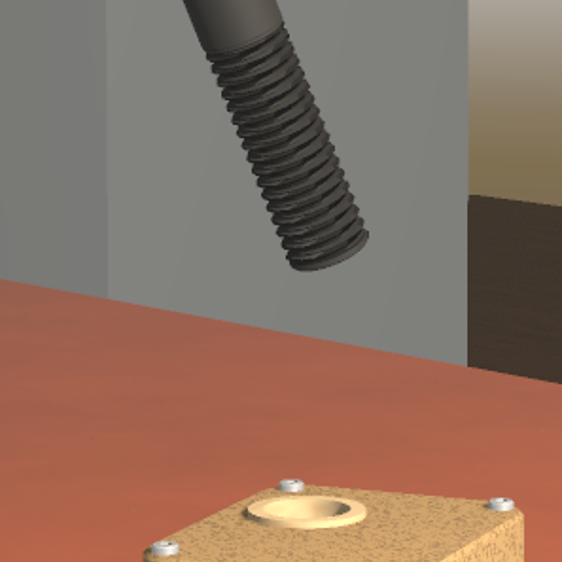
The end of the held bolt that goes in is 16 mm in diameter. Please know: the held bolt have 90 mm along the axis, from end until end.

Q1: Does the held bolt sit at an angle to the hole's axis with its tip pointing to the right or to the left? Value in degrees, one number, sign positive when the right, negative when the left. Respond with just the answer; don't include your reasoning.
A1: 20.6
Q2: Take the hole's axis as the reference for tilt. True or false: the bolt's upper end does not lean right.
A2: true
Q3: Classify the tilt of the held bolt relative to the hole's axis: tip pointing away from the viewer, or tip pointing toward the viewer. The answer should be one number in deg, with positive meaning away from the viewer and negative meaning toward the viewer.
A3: 12.5
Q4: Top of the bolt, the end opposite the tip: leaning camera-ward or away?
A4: Camera-ward
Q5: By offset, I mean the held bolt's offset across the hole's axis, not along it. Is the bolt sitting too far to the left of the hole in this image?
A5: No
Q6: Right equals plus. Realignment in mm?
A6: -4.3 mm
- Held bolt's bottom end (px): (330, 252)
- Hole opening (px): (306, 508)
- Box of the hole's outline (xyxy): [262, 498, 351, 518]
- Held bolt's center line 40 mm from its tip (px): (252, 57)
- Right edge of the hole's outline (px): (351, 508)
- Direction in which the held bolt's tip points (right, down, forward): [0.35, 0.89, 0.29]
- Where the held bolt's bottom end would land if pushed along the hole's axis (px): (330, 505)
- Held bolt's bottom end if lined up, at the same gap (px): (306, 254)
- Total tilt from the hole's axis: 23.9°
